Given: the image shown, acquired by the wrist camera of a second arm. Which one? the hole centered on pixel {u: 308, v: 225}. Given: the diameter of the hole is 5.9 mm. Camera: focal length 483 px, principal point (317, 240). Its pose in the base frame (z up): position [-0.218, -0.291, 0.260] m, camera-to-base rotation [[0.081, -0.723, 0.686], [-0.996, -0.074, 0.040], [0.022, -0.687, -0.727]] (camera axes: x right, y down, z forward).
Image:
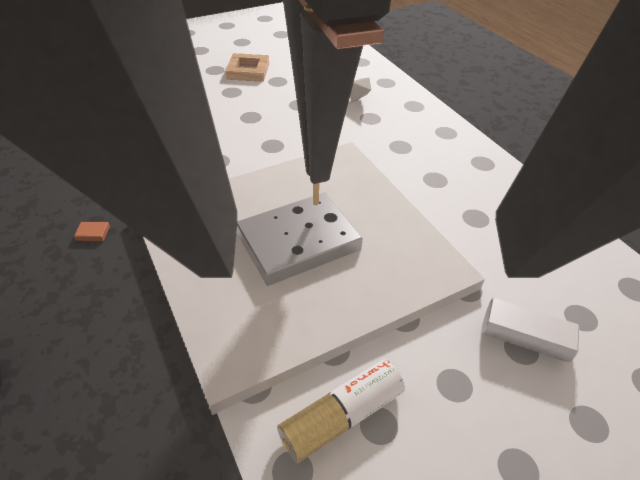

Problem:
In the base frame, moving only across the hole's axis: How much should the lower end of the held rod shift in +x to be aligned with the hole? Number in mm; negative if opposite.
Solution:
-12.4
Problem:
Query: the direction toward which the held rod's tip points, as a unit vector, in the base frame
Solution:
[0.10, 0.01, -0.99]
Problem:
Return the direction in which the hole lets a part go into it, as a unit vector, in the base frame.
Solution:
[0.00, 0.00, -1.00]
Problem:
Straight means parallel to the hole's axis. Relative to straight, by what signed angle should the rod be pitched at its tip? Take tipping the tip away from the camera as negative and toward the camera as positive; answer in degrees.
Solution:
+6°
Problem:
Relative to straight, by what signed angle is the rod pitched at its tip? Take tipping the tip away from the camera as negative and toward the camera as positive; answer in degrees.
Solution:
-6°
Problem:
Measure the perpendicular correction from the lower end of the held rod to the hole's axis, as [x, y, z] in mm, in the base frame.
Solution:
[-12.4, 3.6, 0.0]
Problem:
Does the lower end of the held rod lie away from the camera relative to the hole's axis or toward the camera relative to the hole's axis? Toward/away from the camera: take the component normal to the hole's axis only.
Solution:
away
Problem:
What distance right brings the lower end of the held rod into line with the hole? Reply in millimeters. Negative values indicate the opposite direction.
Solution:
-4.5
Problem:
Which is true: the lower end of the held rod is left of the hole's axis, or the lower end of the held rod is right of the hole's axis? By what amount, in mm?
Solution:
right, 4.5 mm
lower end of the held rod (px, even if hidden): (315, 203)
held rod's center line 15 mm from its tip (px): (316, 188)
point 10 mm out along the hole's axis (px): (309, 214)
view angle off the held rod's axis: 42°
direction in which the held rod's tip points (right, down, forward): [-0.02, 0.61, 0.79]
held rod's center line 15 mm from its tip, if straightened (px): (316, 187)
